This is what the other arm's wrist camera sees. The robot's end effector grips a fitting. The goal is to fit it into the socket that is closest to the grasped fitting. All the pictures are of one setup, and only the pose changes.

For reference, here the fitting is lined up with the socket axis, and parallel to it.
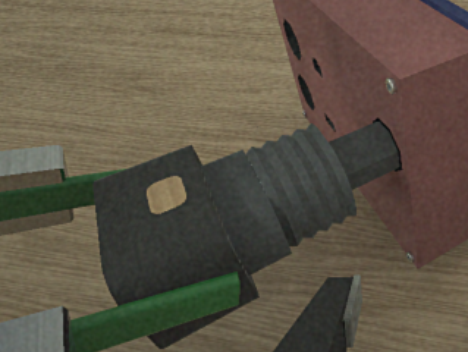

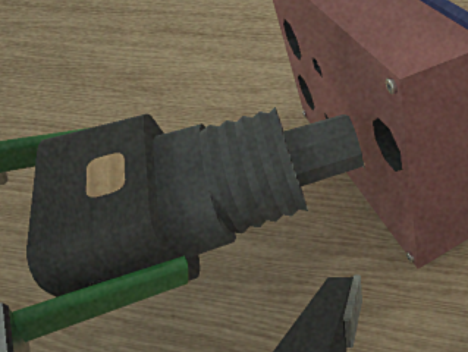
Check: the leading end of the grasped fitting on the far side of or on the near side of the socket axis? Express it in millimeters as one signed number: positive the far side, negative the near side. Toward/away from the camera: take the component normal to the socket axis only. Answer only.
-5.9
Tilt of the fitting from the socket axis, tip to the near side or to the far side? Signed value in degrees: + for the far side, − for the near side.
-7.7
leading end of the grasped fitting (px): (354, 139)
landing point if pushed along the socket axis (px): (383, 127)
